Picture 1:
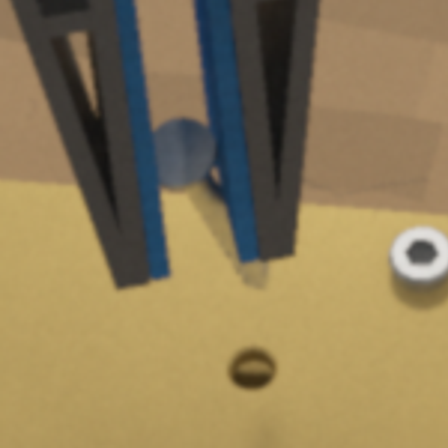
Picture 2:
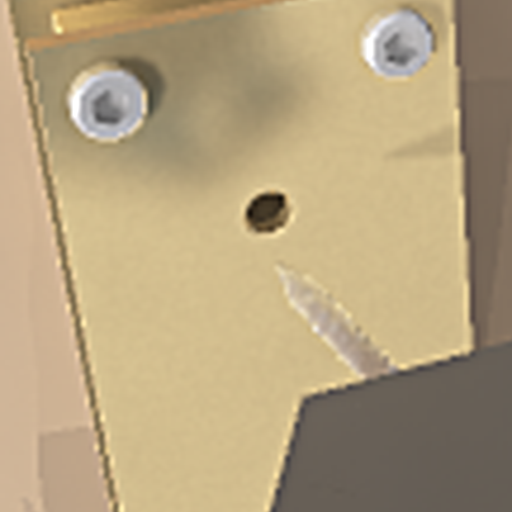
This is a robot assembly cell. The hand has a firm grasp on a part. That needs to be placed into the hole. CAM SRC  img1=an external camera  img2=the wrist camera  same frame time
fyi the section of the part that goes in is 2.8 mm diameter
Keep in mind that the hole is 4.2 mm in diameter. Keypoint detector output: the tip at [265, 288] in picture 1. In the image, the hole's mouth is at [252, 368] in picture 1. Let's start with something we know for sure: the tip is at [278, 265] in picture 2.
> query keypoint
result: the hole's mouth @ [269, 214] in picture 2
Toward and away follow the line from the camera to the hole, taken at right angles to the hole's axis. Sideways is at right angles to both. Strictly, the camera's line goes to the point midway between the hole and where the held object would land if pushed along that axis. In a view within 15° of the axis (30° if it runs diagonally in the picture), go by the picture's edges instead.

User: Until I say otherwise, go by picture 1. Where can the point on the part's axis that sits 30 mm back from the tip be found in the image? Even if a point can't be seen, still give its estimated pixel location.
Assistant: [191, 171]
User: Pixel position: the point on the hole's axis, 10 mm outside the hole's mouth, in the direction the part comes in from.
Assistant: [248, 310]
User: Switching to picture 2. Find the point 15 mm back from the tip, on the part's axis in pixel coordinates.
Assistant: [373, 367]
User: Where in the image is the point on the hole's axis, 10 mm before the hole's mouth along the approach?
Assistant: [301, 269]
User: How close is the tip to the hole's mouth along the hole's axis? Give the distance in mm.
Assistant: 10.6 mm
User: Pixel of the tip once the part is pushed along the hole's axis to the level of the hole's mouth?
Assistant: [246, 207]
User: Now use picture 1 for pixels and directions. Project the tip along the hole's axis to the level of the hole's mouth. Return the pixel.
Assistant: [268, 350]
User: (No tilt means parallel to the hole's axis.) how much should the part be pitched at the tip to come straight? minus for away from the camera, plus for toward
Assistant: +12°
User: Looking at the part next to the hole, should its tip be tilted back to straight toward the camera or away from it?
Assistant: Its tip should be tilted back toward the camera.
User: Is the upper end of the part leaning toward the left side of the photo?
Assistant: Yes
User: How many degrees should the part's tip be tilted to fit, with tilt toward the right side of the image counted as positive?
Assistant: -11°
